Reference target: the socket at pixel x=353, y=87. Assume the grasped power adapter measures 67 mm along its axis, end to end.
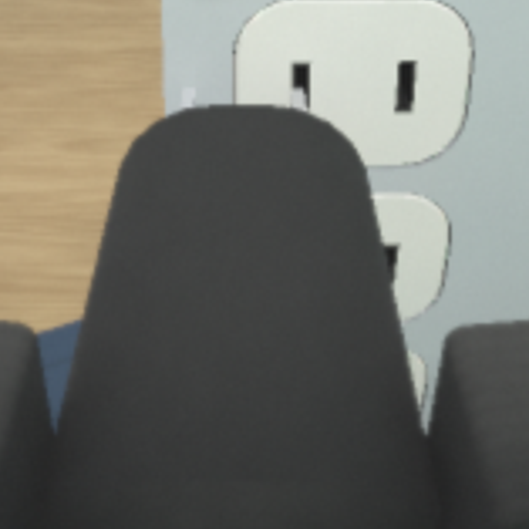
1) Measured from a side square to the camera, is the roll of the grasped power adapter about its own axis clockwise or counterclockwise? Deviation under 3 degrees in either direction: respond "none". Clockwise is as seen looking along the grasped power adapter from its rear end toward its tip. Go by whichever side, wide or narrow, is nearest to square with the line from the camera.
none
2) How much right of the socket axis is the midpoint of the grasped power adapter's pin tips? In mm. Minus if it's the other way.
-13
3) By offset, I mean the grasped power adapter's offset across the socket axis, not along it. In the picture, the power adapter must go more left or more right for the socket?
More right
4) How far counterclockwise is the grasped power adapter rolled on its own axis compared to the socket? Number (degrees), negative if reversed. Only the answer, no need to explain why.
0
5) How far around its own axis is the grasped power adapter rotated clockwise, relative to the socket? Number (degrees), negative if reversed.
0
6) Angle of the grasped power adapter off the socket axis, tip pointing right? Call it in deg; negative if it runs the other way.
0
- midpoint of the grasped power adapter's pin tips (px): [243, 110]
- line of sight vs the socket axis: 27 degrees
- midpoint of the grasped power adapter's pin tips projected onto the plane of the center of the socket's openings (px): [243, 109]
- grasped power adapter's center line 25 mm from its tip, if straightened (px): [242, 231]
